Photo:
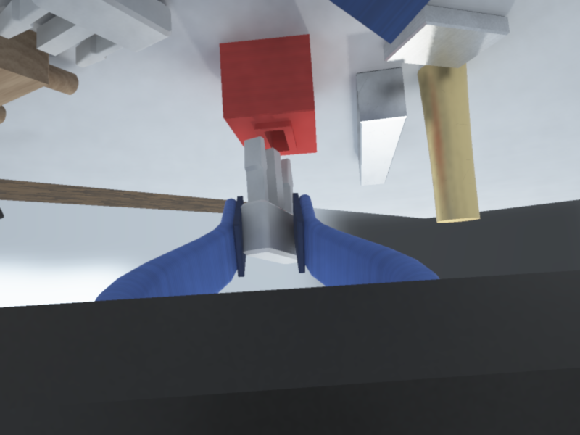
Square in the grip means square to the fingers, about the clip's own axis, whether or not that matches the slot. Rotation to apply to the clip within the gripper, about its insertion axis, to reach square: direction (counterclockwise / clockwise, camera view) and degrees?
clockwise, 24°

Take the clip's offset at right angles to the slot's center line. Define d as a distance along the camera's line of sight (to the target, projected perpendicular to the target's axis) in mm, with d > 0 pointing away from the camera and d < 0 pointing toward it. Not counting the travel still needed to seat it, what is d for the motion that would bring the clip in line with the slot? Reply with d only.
14

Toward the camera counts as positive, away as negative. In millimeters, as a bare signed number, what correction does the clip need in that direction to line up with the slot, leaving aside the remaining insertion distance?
-14

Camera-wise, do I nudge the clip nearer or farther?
farther

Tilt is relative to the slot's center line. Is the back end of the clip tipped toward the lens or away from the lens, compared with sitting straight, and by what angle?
Toward the lens, 8°

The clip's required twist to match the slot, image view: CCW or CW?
CW

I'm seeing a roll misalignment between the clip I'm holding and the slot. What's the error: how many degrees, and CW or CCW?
18° CCW

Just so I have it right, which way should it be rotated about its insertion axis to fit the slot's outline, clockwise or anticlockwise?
Clockwise

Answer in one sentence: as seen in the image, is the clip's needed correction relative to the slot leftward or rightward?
Its needed correction is rightward.
